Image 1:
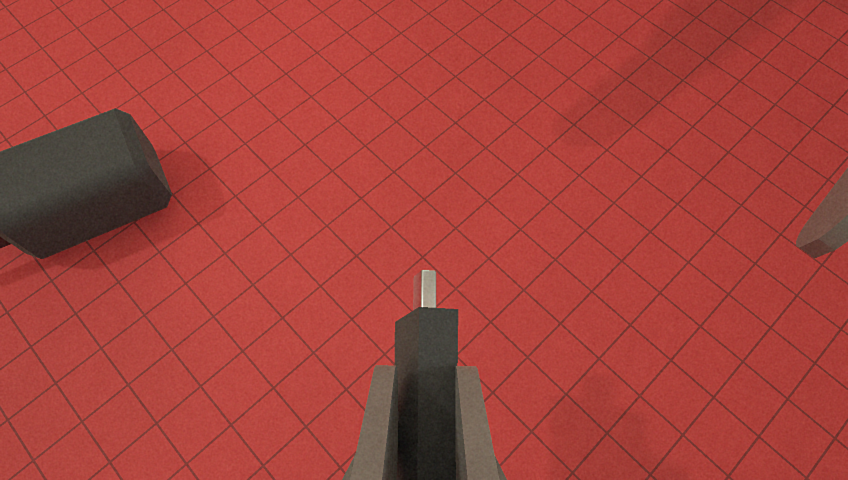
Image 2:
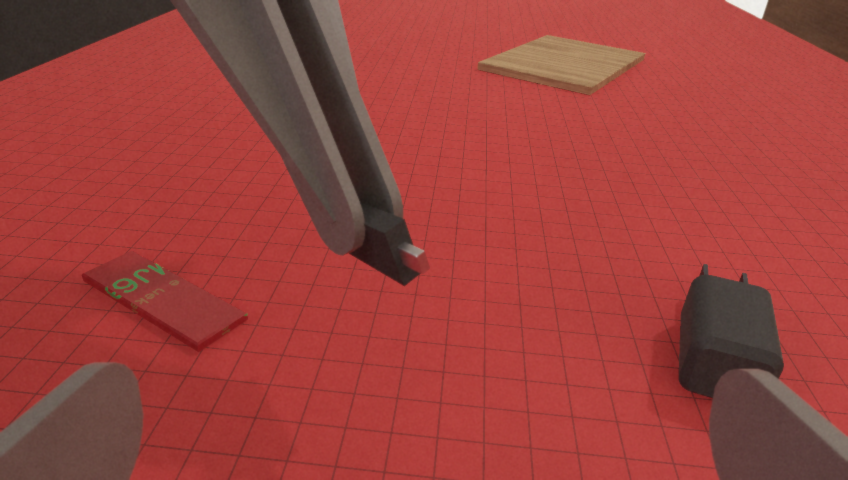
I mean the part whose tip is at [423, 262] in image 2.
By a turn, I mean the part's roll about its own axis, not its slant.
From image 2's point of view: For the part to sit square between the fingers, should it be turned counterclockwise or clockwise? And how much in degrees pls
16° clockwise
